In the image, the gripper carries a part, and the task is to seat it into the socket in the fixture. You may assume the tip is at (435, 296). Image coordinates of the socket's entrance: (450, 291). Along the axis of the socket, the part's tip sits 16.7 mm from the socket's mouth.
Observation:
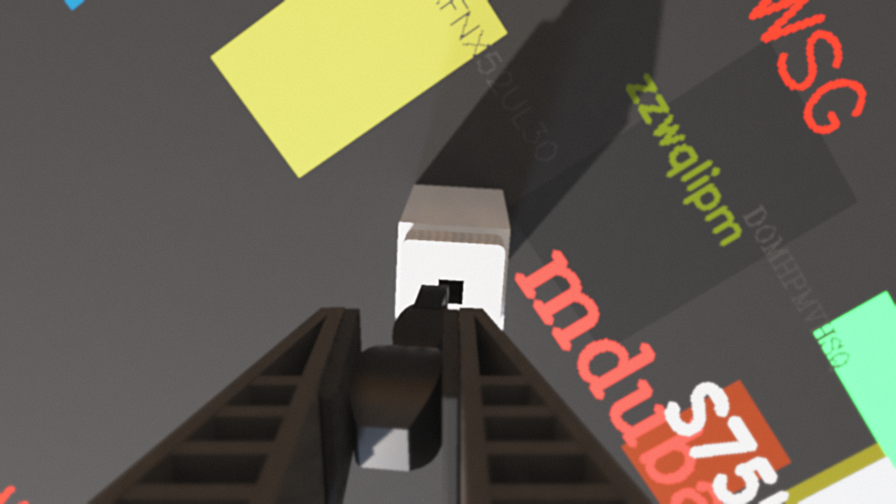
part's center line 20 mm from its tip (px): (411, 364)
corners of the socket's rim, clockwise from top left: (438, 279), (464, 280), (462, 304), (437, 303)
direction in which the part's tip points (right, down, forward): [0.14, -0.40, 0.90]
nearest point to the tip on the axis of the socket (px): (447, 325)
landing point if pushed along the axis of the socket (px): (439, 265)
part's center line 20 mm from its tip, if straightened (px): (428, 346)
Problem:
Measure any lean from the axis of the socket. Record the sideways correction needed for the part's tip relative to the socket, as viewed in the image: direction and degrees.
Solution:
Left, 5.5°
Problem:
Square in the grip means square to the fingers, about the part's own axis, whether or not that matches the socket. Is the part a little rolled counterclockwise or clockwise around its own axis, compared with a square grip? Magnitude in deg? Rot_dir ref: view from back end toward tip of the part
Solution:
0.7° counterclockwise
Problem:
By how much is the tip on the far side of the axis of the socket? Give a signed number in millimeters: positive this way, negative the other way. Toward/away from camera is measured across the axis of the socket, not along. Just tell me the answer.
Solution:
-4.7
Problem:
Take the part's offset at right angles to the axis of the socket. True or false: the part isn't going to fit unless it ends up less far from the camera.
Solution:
False
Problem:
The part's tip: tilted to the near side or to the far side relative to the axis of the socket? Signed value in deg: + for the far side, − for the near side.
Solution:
-8.8
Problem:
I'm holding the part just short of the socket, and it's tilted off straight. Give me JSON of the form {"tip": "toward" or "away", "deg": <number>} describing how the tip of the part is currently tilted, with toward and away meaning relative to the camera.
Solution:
{"tip": "toward", "deg": 8.8}
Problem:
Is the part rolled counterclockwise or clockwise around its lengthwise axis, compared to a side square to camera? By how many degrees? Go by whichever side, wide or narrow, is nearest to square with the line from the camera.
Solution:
17.8° counterclockwise
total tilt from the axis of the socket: 10.3°
